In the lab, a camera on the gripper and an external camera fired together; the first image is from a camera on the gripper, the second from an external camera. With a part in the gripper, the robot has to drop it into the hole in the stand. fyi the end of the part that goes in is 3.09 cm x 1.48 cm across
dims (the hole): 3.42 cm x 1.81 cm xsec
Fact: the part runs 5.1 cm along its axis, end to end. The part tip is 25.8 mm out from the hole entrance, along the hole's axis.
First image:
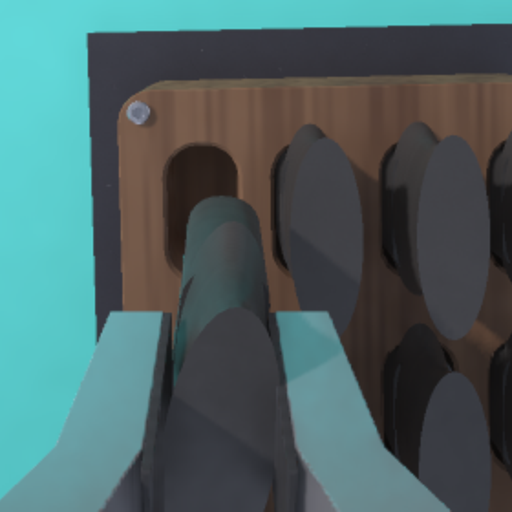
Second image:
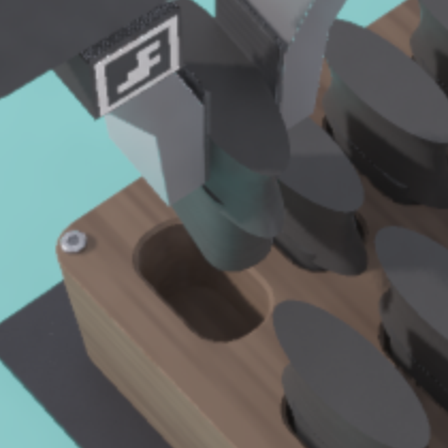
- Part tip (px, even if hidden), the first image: (218, 261)
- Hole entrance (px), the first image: (203, 213)
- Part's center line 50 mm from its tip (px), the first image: (219, 446)
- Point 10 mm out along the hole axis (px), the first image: (201, 224)
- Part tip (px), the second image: (214, 210)
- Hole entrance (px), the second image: (202, 279)
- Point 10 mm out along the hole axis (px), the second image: (197, 253)
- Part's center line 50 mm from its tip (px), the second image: (216, 83)
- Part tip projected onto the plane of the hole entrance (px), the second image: (227, 279)
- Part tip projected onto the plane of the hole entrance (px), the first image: (219, 226)
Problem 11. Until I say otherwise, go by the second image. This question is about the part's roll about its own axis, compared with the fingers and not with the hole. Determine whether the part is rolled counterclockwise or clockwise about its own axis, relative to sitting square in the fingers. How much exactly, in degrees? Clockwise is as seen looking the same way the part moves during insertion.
Clockwise, 6.7°
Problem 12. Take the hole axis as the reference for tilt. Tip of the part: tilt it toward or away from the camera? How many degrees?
Toward, 8.9°
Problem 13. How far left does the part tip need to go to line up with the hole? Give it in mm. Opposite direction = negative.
5
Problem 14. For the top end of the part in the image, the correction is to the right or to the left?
left
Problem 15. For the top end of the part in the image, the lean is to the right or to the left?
right
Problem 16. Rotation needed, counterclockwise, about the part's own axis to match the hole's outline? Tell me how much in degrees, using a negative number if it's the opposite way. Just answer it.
8.0
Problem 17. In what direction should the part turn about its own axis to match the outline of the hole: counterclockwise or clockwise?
Counterclockwise
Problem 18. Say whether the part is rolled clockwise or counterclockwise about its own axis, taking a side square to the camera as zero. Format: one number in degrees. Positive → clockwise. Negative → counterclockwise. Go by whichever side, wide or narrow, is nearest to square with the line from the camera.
-31.4
